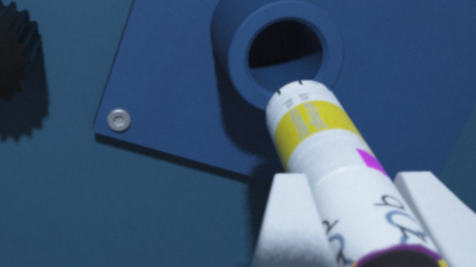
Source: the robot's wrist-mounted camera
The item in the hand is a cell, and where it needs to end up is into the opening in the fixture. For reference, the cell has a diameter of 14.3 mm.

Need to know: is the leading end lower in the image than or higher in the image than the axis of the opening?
Lower
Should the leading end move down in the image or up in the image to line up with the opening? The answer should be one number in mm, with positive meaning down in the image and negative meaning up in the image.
-8
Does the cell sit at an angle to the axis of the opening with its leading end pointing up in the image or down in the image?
Up
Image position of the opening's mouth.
(286, 59)
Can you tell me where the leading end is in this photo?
(301, 113)
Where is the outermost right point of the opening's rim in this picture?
(324, 58)
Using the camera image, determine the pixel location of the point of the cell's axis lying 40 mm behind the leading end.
(368, 241)
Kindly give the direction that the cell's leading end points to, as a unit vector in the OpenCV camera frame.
[-0.06, -0.42, 0.91]
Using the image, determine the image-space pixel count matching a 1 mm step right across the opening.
4.7
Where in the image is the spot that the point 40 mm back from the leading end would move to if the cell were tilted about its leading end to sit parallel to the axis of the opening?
(379, 217)
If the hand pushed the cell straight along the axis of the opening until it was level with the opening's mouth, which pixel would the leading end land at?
(286, 93)
